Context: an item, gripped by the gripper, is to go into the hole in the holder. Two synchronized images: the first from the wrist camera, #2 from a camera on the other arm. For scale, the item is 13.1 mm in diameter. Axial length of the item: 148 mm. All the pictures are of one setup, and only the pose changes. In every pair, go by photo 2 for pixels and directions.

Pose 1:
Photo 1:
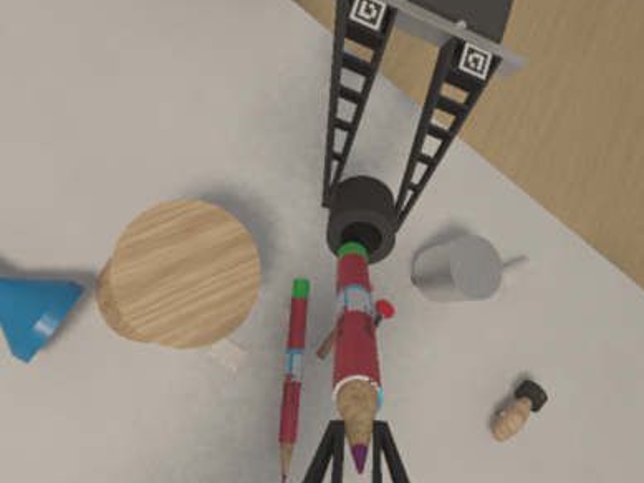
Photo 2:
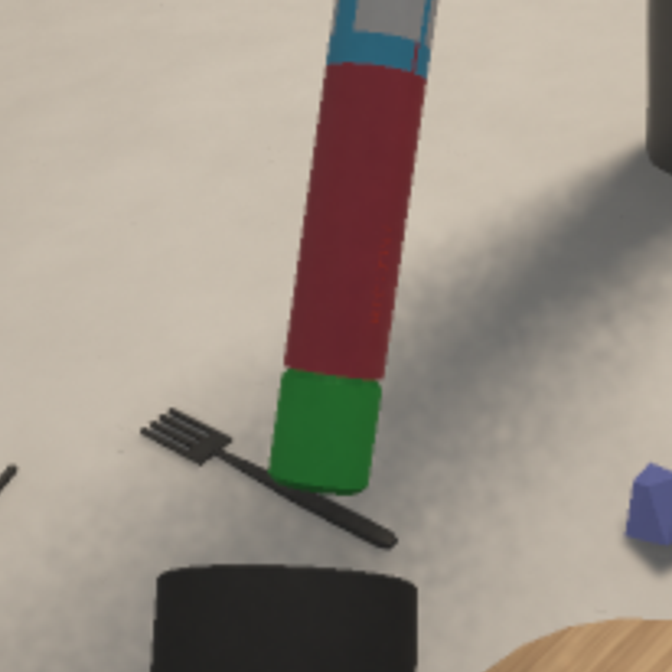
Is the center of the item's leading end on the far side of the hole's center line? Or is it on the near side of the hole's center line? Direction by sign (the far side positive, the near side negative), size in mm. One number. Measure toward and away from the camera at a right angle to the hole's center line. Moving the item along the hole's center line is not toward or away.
2
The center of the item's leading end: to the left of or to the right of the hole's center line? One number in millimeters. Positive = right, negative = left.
3
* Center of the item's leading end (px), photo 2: x=316, y=486
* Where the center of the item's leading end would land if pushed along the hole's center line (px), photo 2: x=313, y=584

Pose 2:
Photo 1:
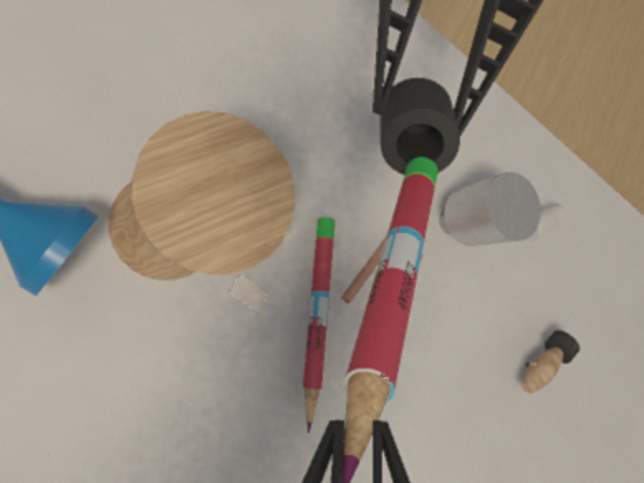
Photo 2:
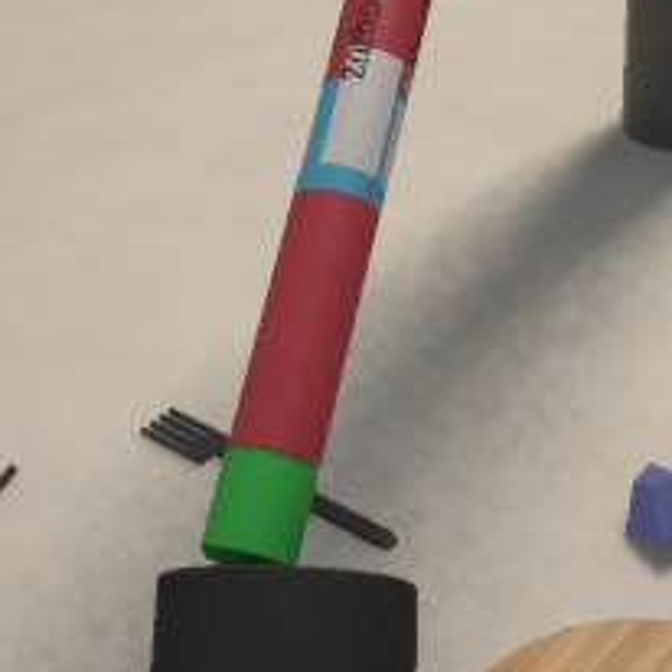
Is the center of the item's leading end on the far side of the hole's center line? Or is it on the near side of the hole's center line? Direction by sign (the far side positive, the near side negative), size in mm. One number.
9
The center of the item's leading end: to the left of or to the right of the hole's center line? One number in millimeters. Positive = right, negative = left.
-5
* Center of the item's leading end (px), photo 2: x=246, y=566
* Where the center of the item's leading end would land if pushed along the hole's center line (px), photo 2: x=244, y=588

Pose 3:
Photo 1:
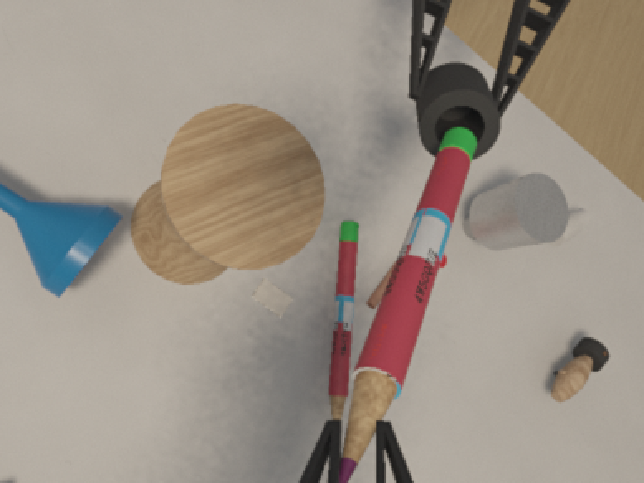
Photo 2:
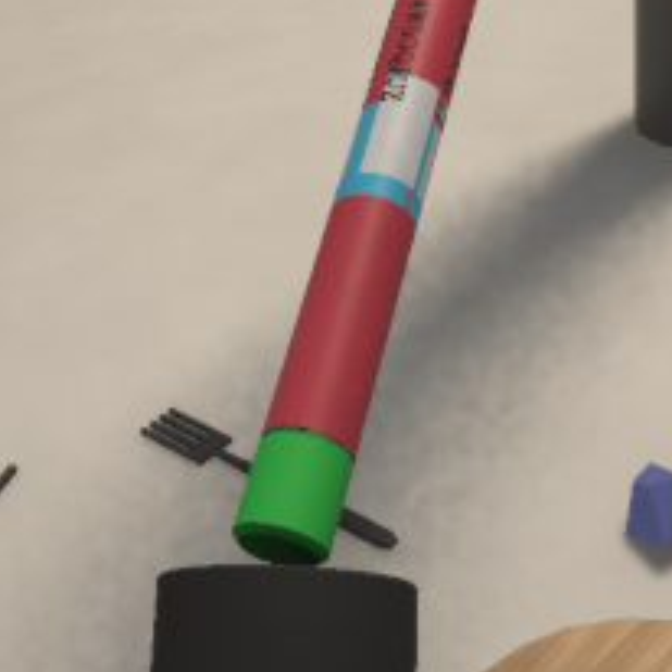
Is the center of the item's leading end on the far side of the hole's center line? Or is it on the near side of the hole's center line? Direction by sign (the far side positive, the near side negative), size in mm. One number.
3
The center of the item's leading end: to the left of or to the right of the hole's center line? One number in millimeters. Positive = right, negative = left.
-1
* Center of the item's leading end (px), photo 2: x=278, y=551
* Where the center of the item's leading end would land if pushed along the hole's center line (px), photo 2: x=276, y=584

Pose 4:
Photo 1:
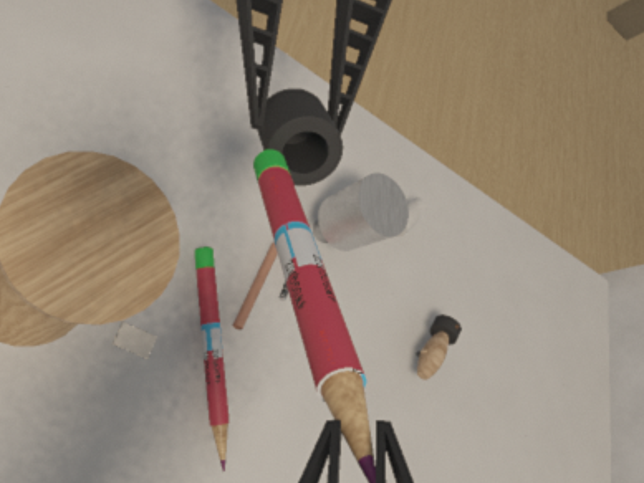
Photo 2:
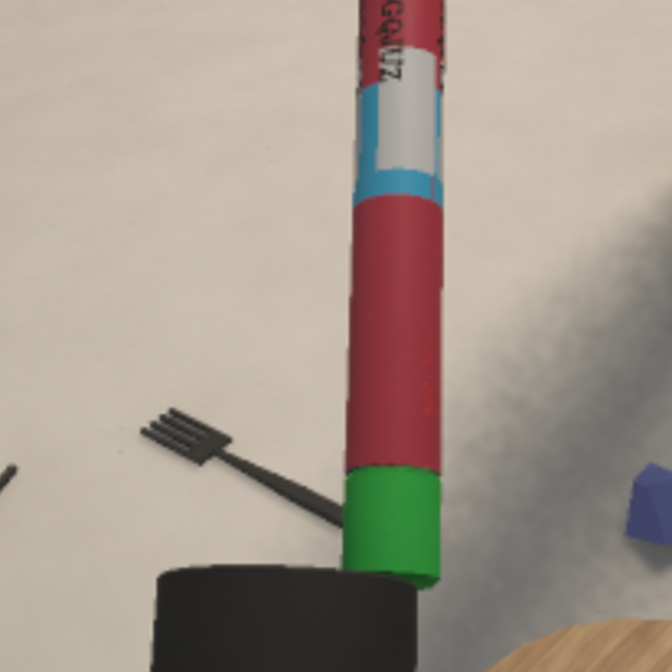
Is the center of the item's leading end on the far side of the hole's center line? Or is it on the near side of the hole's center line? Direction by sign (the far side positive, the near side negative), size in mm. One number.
9
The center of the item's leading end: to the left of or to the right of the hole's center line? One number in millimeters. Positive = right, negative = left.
13
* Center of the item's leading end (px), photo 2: x=390, y=585
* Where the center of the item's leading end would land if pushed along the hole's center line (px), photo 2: x=390, y=593

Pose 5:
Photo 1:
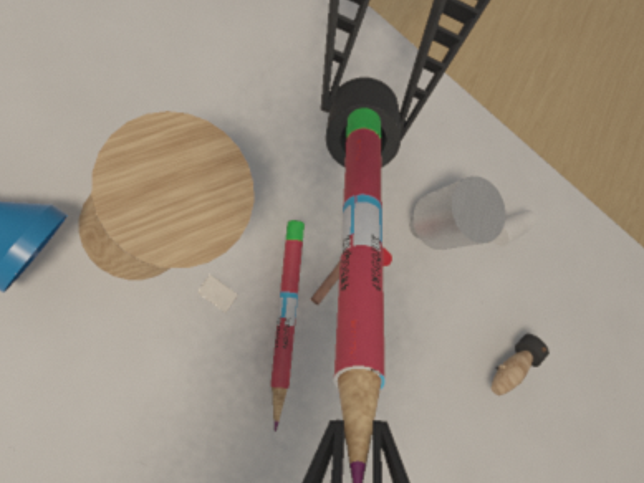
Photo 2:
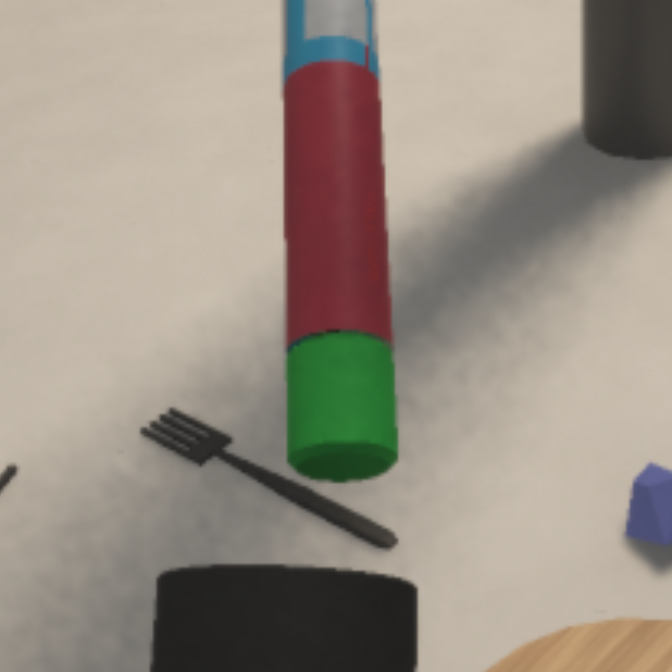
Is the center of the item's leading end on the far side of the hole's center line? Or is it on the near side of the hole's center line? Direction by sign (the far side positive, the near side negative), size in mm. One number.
-13
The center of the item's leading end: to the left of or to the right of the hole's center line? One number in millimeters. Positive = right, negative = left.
6
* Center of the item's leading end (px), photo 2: x=343, y=467
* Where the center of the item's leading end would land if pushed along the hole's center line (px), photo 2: x=339, y=569
